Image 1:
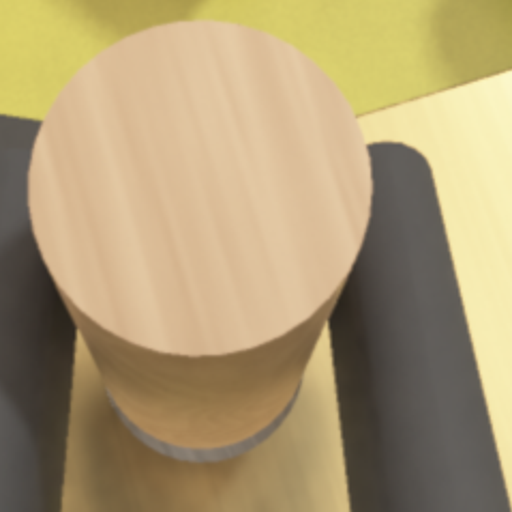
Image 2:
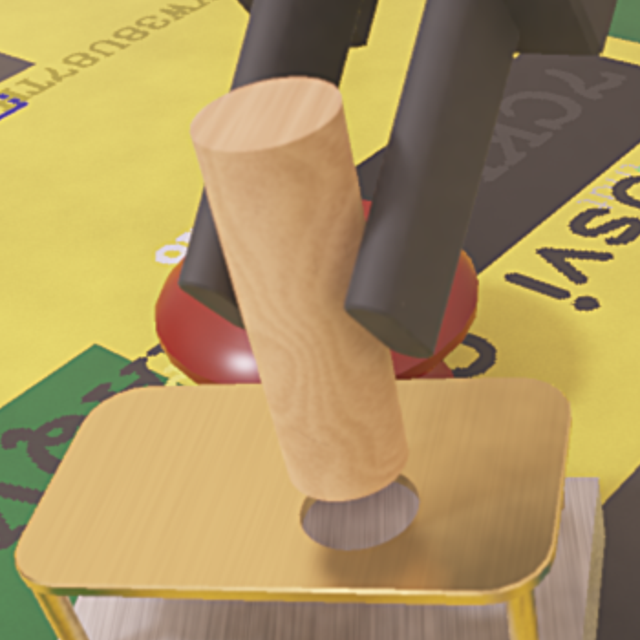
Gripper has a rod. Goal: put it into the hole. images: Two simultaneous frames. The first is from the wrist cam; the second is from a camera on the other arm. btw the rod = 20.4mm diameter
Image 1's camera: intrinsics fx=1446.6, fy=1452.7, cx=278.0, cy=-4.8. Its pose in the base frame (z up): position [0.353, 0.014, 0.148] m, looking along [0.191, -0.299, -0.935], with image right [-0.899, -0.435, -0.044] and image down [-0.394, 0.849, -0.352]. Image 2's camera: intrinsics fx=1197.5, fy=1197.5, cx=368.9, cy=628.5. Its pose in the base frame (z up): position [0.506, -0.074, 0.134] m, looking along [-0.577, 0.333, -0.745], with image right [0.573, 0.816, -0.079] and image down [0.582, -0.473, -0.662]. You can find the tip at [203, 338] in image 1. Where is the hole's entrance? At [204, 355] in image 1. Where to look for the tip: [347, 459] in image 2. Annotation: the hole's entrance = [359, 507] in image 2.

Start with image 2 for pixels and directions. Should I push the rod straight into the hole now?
Yes. It's lined up and straight, so slide it straight in.
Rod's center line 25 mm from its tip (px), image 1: [202, 289]
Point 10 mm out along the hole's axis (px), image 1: [203, 340]
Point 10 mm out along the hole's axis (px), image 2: [348, 462]
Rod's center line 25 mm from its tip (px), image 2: [317, 331]
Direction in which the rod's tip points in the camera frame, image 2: [0.17, 0.67, 0.72]
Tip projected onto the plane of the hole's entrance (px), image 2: [359, 507]
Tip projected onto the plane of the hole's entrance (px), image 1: [203, 355]
